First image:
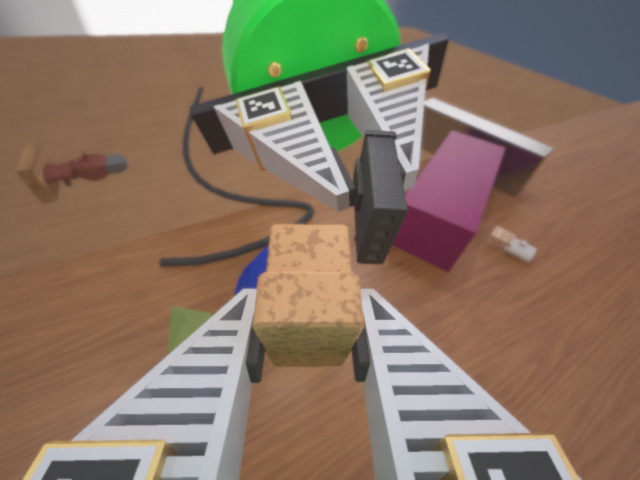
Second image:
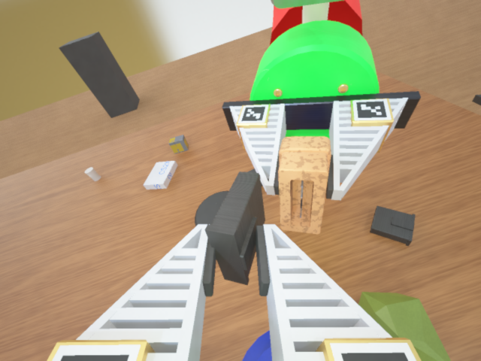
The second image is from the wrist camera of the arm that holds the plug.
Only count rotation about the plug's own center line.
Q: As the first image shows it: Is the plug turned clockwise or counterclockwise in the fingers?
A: Clockwise
